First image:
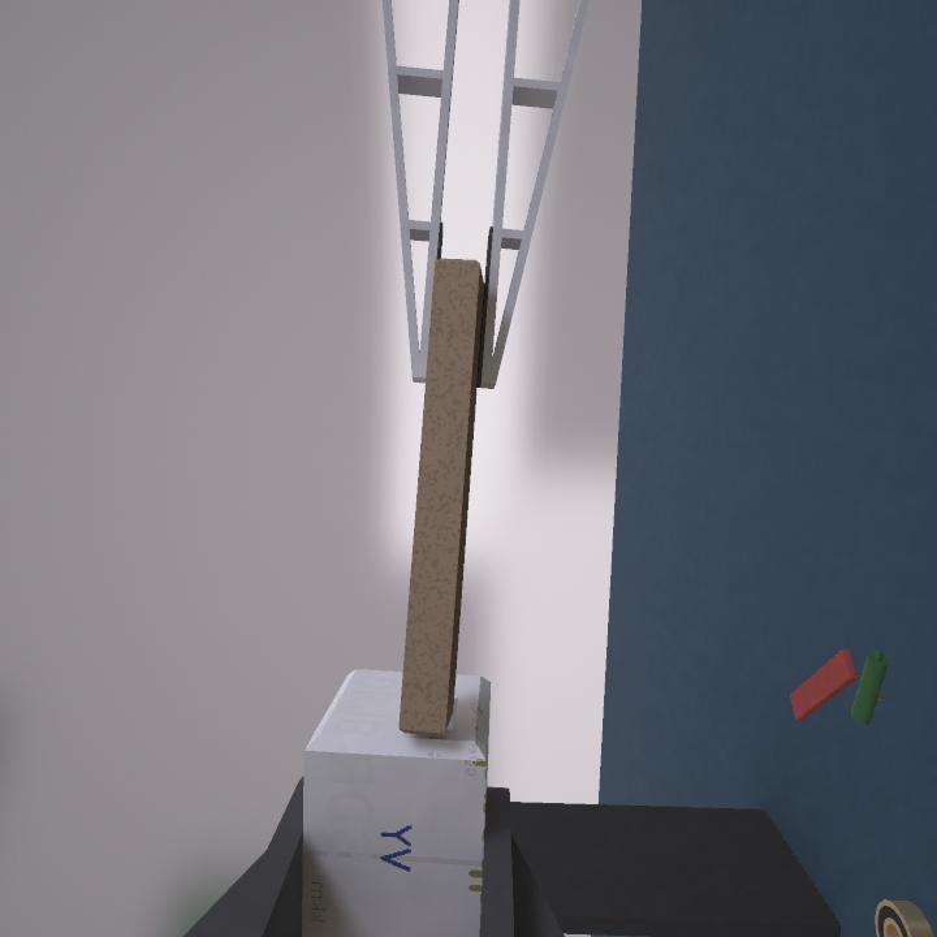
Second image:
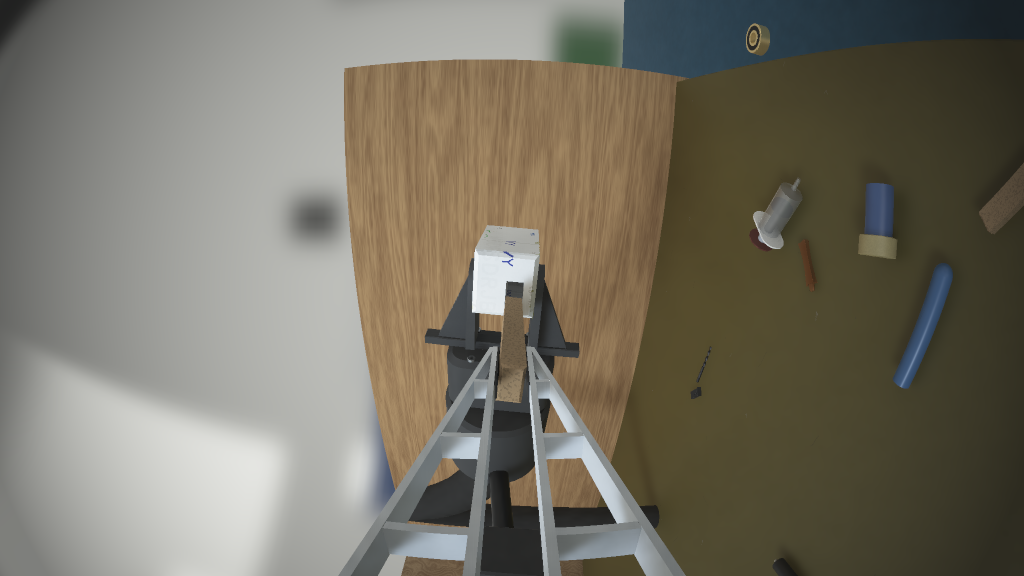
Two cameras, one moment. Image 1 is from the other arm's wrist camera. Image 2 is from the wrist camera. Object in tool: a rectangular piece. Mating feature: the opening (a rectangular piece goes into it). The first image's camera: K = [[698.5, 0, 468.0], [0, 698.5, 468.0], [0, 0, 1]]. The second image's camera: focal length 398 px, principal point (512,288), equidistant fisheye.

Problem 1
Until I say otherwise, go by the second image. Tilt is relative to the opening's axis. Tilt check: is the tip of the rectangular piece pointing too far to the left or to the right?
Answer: left

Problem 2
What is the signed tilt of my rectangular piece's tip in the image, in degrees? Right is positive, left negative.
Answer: -2°

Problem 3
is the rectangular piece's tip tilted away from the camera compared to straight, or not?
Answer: yes

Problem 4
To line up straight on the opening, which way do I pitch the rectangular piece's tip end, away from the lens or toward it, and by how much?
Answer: Toward the lens, 8°

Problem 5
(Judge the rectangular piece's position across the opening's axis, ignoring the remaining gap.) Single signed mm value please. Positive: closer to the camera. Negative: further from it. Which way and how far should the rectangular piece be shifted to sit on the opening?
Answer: 7.4

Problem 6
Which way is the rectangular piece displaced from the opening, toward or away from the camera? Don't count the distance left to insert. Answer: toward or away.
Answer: away

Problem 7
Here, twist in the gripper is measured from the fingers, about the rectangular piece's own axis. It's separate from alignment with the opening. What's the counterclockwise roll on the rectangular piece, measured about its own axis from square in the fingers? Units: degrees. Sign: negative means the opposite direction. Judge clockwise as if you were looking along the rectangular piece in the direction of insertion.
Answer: -7

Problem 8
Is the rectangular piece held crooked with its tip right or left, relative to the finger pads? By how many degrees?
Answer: 0°
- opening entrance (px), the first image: (432,711)
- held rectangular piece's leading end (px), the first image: (426,724)
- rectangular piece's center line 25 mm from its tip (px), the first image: (437,582)
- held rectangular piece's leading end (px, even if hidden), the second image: (512,309)
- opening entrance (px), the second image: (514,294)
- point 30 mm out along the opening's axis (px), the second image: (510,321)
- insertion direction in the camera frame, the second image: [0.05, -0.36, 0.93]
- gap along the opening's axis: 1.0 mm
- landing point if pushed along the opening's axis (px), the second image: (512,308)
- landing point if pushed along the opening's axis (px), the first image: (426,730)

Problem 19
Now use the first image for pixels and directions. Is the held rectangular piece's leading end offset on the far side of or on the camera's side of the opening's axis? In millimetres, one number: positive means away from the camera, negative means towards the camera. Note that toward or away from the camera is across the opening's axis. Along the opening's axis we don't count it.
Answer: -7.4
